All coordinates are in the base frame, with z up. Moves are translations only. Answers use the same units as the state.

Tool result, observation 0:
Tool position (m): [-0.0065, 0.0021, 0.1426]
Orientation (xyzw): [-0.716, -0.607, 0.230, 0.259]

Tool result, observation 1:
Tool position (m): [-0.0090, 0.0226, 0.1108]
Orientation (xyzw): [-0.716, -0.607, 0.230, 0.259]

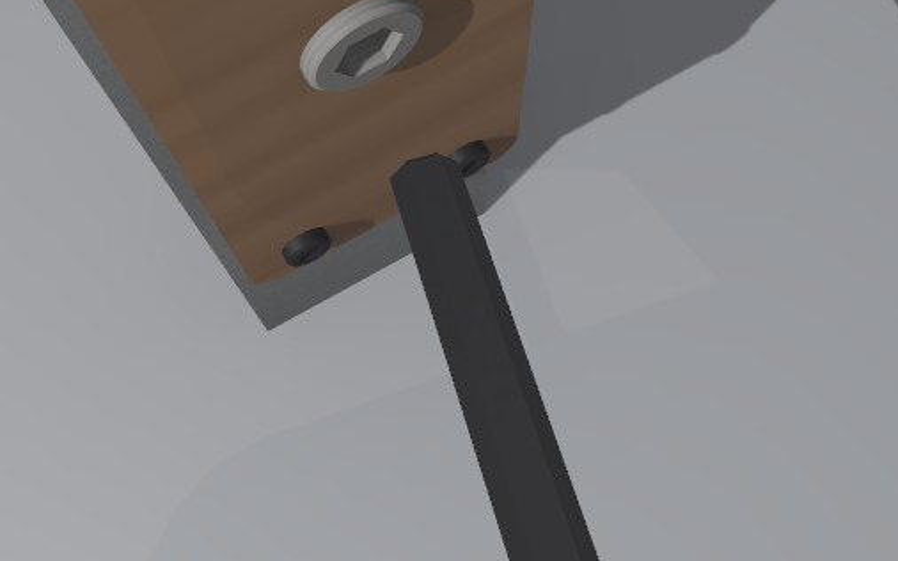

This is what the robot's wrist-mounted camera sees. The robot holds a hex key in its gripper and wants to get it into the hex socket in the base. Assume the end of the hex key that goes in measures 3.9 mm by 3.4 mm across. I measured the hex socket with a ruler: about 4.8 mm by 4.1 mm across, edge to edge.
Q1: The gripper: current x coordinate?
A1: -0.0090 m
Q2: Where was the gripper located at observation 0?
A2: [-0.0065, 0.0021, 0.1426]
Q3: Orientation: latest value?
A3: [-0.716, -0.607, 0.230, 0.259]
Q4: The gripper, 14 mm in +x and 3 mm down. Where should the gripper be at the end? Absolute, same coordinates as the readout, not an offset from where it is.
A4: [0.0050, 0.0226, 0.1078]
